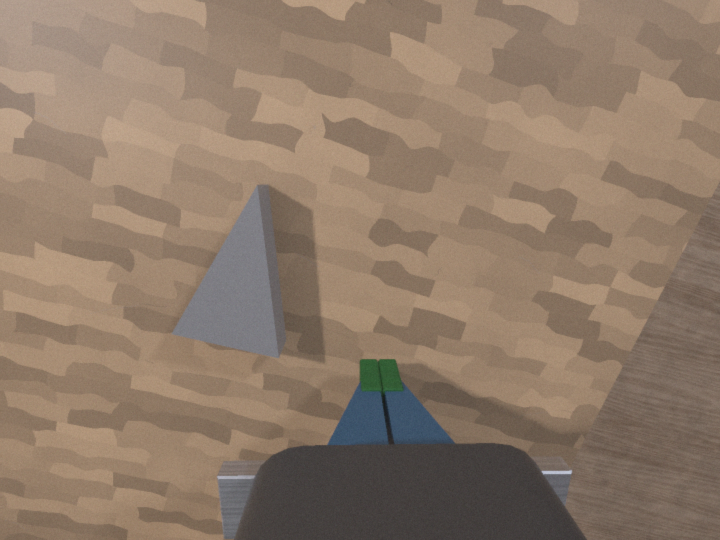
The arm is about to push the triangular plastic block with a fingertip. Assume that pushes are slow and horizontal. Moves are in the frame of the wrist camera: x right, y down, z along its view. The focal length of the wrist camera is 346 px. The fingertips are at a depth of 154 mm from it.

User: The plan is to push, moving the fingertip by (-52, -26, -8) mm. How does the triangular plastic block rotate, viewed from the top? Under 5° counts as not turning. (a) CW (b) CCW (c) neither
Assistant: a

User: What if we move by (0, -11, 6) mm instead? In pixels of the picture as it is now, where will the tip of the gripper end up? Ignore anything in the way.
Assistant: (376, 348)
